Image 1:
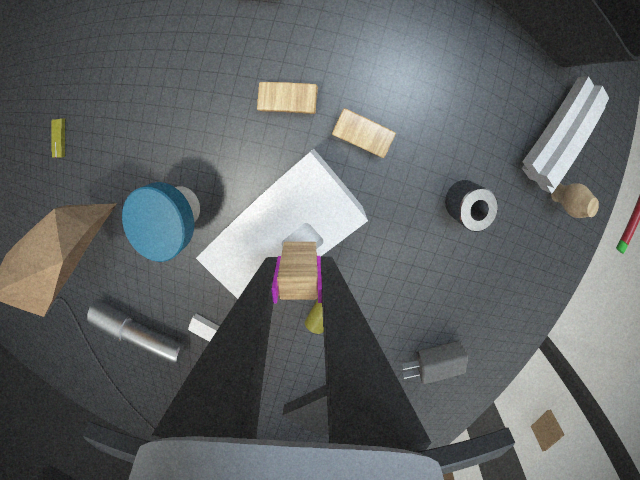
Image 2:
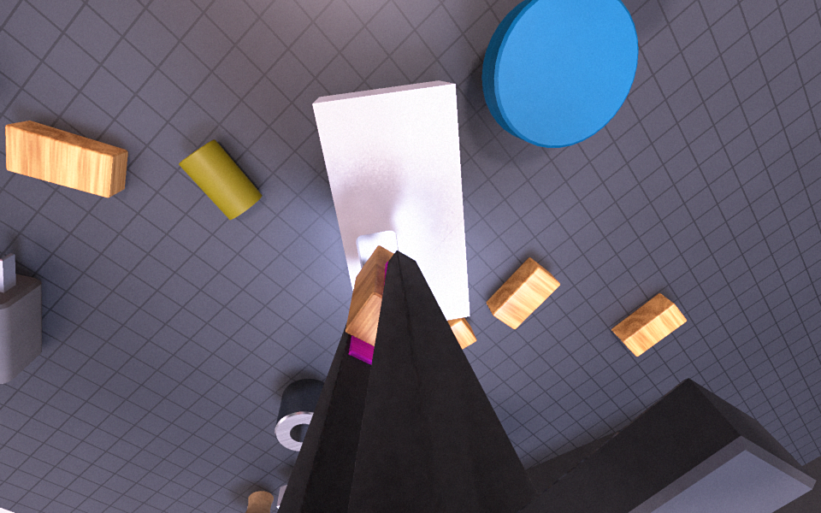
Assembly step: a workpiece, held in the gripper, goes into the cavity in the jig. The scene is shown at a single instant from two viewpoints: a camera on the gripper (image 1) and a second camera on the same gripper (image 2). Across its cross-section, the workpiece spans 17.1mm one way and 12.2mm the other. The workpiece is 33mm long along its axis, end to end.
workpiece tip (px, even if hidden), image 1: [300, 251]
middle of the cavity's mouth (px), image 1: [302, 242]
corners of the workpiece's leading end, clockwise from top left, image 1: [284, 242], [315, 241], [315, 260], [285, 260]
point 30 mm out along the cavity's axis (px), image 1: [296, 267]
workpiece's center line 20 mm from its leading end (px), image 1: [298, 272]
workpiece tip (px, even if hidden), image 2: [380, 269]
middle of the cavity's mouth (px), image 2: [379, 256]
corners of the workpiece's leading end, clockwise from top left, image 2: [378, 245], [404, 260], [381, 291], [356, 277]
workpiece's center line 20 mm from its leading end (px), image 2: [378, 298]
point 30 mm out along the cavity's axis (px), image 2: [384, 296]
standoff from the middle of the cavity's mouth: 11.0 mm
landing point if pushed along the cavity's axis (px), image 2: [378, 256]
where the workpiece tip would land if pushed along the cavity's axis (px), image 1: [302, 243]
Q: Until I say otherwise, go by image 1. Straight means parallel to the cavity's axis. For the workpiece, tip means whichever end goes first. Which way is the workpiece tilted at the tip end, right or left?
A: Left
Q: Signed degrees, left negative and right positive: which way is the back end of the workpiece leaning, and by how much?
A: +5°
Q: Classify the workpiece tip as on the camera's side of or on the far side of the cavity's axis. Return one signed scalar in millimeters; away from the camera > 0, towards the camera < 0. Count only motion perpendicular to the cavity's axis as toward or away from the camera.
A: +0.4
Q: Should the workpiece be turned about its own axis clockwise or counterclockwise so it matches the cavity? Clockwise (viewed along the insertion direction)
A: counterclockwise
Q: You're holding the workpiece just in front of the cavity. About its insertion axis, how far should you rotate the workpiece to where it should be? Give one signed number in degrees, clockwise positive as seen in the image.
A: -40°
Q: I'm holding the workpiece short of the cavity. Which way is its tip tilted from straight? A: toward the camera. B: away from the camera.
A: A
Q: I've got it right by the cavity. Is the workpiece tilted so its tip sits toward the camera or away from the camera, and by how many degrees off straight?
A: Tip toward the camera, 3°
